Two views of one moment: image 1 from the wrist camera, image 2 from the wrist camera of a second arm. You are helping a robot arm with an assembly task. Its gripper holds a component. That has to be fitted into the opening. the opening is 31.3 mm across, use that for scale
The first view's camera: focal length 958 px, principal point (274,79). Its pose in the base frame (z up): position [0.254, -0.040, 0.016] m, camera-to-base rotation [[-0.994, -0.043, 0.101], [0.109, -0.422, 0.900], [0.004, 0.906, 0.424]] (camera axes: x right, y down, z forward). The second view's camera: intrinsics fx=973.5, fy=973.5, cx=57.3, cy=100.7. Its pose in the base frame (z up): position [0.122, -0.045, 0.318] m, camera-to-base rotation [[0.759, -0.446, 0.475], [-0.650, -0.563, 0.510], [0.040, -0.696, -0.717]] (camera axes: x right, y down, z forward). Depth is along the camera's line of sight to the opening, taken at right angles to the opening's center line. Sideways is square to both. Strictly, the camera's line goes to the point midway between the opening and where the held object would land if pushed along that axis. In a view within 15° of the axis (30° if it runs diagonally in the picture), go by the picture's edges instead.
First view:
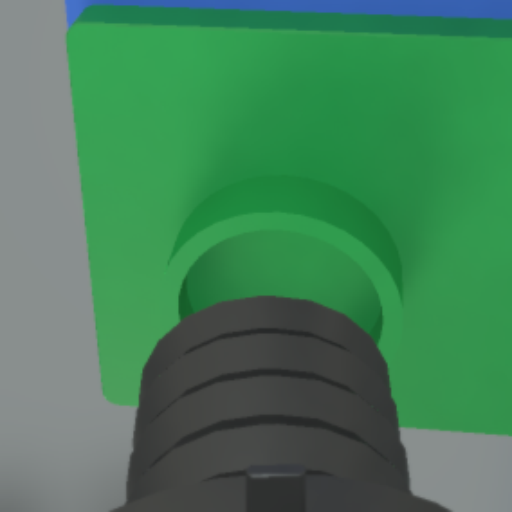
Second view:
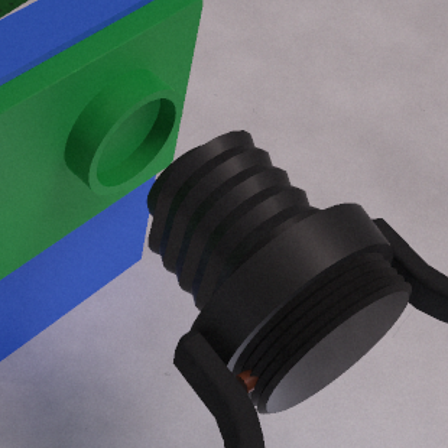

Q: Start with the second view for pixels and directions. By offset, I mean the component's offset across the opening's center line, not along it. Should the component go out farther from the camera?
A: Yes
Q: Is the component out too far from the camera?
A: No
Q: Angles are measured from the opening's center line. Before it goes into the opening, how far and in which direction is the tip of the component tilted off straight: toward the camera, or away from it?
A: 3° away from the camera
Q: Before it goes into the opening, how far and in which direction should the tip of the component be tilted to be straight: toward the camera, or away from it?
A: 3° toward the camera
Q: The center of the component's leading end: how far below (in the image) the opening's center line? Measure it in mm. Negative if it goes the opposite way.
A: -1.3
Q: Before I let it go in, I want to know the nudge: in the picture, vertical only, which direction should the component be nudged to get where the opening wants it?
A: Down
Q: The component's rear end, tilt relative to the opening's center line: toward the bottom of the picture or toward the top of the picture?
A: down
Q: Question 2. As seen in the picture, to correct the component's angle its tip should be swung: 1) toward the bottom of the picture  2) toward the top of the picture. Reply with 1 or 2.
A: 1
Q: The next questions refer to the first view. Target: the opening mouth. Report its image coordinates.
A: (279,316)
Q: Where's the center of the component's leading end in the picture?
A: (264,419)
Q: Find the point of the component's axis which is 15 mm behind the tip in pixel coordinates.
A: (267,507)
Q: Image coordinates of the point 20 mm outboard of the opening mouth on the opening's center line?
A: (263,413)
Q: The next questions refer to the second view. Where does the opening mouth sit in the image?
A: (137,143)
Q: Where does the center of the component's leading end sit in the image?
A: (185,178)
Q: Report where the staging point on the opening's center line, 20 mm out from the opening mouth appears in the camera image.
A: (187,185)
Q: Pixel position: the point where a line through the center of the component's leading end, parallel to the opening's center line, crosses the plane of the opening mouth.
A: (138,138)
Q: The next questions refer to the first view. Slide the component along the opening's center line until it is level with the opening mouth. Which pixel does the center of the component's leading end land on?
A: (279,327)
